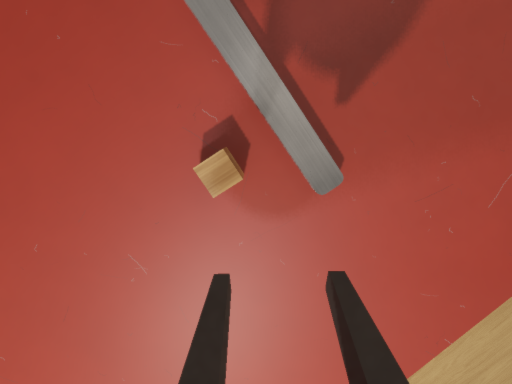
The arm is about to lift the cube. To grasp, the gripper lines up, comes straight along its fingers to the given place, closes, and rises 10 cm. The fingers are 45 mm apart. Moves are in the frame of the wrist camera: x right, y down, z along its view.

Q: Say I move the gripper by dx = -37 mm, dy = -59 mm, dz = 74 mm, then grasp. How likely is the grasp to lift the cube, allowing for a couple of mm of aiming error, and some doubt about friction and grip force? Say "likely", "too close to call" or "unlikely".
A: likely

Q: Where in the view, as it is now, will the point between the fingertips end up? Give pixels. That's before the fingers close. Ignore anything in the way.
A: (220, 167)

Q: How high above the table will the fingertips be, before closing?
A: 13 mm
